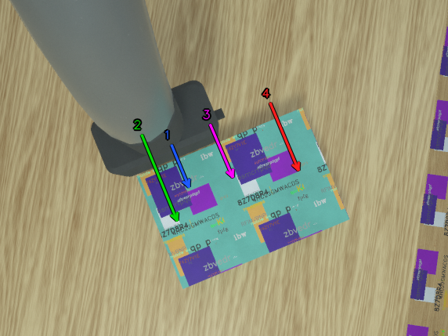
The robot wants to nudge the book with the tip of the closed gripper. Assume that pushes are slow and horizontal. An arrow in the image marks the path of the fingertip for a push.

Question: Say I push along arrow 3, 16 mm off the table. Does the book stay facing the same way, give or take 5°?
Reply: Yes
